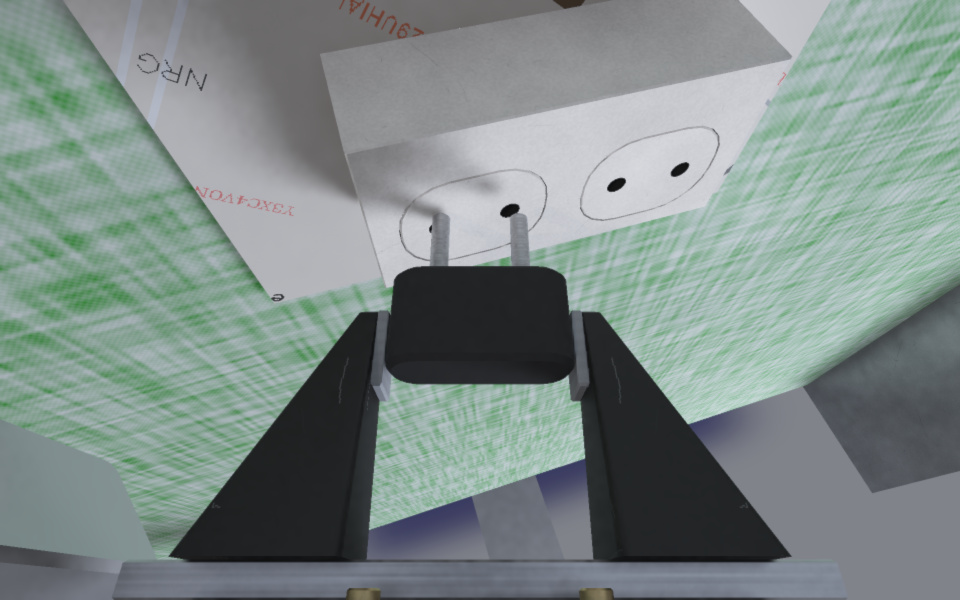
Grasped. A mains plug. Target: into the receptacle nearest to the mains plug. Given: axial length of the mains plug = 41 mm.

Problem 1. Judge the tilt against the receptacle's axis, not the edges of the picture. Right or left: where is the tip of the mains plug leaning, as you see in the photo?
right
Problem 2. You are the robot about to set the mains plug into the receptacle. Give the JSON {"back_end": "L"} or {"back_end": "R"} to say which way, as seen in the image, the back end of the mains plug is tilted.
{"back_end": "L"}
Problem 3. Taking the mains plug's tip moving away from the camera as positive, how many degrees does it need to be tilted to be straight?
-5°
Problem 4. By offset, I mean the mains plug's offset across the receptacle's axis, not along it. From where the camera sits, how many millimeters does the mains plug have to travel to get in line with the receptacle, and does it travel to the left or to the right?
1.3 mm, to the left
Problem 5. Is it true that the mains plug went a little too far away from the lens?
No
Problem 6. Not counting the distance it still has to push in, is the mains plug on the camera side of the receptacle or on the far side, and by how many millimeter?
On the camera side, 4.5 mm.
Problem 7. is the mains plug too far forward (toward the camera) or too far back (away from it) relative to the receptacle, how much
too far forward, 4.5 mm
